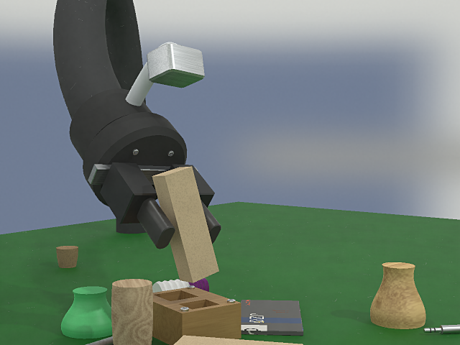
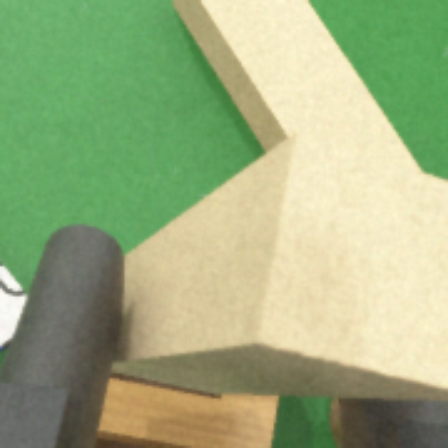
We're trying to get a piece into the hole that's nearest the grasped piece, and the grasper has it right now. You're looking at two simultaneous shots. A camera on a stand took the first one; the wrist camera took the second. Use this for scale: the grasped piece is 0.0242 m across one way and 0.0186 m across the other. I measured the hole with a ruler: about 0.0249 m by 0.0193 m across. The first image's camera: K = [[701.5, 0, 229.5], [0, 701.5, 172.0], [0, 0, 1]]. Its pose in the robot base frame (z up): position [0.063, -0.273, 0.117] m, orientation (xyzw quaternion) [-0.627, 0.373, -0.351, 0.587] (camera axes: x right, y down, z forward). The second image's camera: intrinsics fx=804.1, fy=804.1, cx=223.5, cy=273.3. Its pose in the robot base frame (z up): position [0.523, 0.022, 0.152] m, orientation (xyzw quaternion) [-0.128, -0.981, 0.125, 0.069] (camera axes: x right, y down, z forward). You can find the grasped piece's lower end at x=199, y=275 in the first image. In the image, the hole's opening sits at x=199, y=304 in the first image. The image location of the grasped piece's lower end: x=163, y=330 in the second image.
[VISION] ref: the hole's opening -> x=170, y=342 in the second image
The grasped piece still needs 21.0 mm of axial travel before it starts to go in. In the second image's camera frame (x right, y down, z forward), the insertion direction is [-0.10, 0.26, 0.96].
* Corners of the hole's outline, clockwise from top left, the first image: x=178, y=304, x=205, y=299, x=220, y=304, x=192, y=309
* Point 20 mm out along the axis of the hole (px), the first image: x=199, y=277
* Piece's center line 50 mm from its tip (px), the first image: x=182, y=212
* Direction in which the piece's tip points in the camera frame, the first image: [0.24, 0.96, 0.14]
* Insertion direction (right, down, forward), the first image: [0.00, 1.00, 0.06]
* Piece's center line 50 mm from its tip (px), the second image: x=266, y=304
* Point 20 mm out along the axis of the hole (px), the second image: x=174, y=323
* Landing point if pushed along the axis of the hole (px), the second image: x=160, y=350
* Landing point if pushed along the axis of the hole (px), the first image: x=199, y=303

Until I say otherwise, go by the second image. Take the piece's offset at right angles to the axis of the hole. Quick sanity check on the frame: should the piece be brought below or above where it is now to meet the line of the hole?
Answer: Above

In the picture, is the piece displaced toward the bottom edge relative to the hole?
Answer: Yes

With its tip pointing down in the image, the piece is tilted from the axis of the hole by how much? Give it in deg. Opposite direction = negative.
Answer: -7

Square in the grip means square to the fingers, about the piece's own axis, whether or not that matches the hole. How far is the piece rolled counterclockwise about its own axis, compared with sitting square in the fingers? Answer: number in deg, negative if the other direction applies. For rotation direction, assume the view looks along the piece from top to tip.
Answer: -6

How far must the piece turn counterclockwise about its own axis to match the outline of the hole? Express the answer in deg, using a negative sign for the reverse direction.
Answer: 0

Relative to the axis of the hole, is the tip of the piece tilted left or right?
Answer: Left

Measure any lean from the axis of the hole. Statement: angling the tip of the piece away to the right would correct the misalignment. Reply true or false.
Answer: true

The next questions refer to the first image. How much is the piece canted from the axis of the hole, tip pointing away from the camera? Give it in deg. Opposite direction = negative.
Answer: 4

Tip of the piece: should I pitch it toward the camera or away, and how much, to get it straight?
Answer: Toward, 4°
